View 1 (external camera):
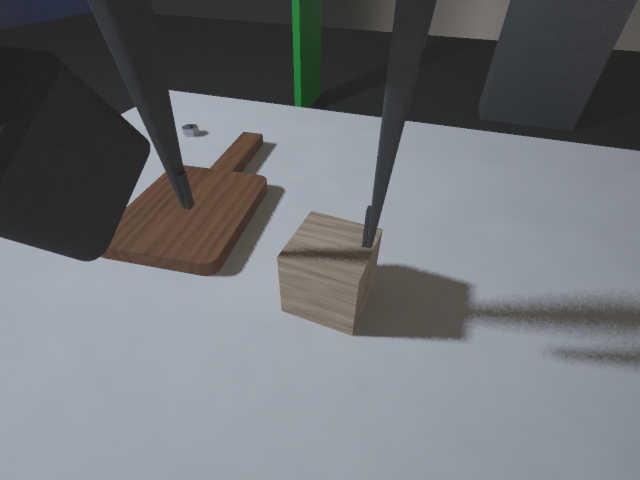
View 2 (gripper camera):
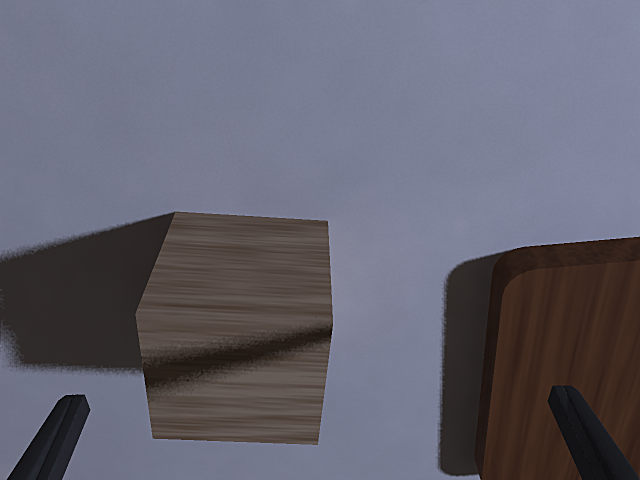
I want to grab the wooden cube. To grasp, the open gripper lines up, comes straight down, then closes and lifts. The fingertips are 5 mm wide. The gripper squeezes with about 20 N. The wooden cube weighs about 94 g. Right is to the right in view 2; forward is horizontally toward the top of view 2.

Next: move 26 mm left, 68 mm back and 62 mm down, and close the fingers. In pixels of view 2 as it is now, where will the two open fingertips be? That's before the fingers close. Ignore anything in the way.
(116, 391) and (380, 386)

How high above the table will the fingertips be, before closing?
26 mm

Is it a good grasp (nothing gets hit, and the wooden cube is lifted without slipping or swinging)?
No.
